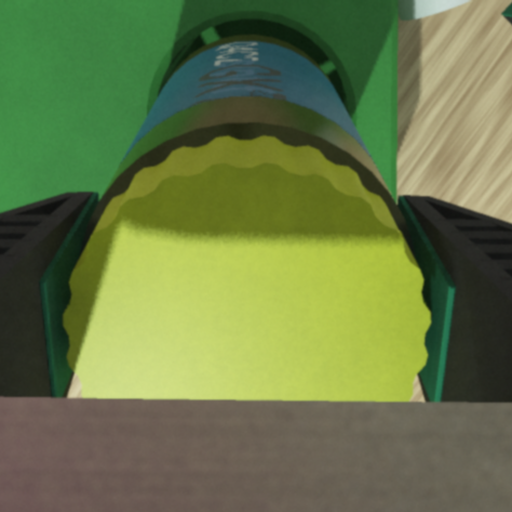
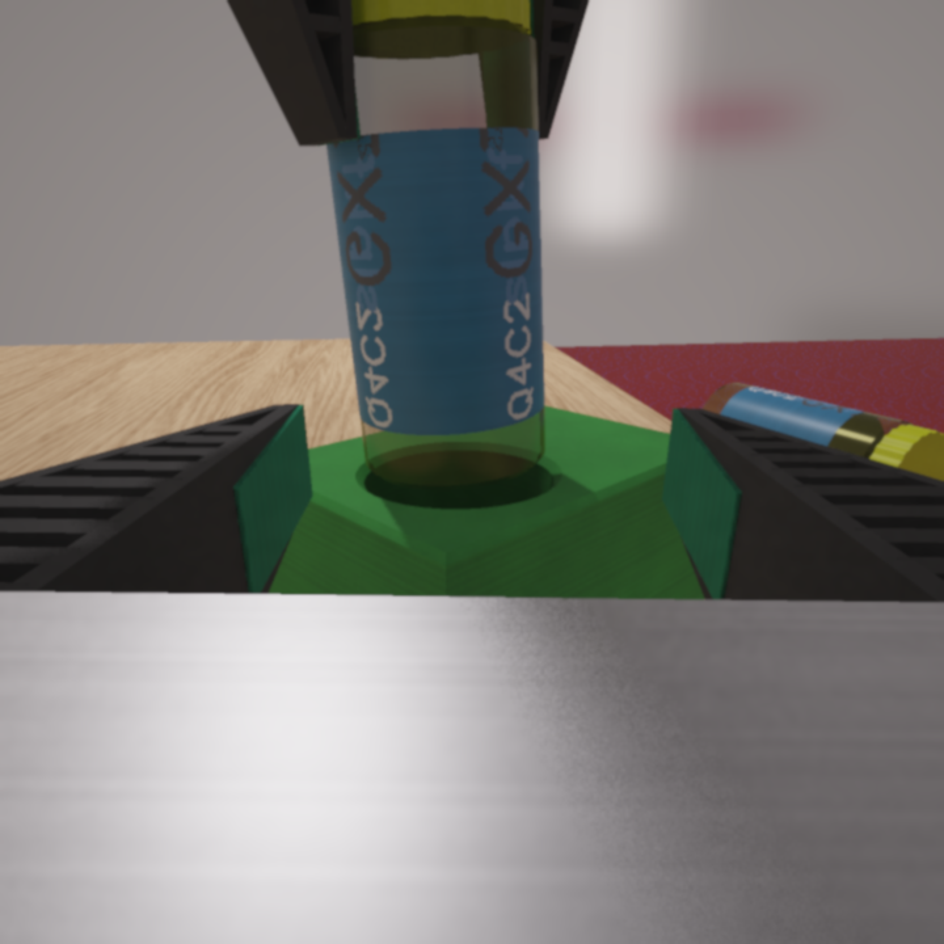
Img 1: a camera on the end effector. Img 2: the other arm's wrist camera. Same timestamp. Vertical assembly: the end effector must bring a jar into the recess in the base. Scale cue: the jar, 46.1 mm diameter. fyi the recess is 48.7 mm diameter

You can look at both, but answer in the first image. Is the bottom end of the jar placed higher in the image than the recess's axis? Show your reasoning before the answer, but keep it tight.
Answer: Leading end at (248, 130), recess at (250, 121)
Gap along the axis ≈ 3.0 mm
Pushed straight in, it lands at (249, 127)
Its miss has a component of 6.4 px down in the image
Scale that way ≈ 3.95 px/mm
Offset = 6.4 / 3.95 = 1.6 mm
Final answer: No

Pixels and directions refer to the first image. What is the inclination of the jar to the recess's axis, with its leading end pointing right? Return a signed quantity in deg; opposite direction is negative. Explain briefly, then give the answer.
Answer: Leading end at (248, 130)
50 mm back along its center line: (248, 193)
If it were straight, that would be at (229, 193)
The difference has a component of 19.1 px right
At about 5.33 px/mm, that's 19.1 / 5.33 = 3.6 mm
Its back end leans asin(3.6 / 50) = 4° that way, so its leading end points left
Final answer: -4

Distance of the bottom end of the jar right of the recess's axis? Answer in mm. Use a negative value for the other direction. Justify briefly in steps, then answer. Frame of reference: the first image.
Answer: Leading end at (248, 130), recess at (250, 121)
Gap along the axis ≈ 3.0 mm
Pushed straight in, it lands at (249, 127)
Its miss has a component of 1.0 px left
Scale that way ≈ 3.98 px/mm
Offset = 1.0 / 3.98 = 0.3 mm
Final answer: -0.3
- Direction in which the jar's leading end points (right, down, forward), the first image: [0.01, -0.39, 0.92]
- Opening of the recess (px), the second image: (459, 470)
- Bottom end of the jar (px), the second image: (456, 457)
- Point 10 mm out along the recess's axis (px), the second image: (458, 433)
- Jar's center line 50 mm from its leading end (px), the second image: (441, 256)
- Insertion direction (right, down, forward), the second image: [0.00, 0.95, 0.32]
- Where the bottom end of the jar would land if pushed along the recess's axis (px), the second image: (456, 469)

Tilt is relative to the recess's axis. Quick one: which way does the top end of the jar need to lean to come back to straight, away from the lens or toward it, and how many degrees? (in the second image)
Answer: Away from the lens, 2°
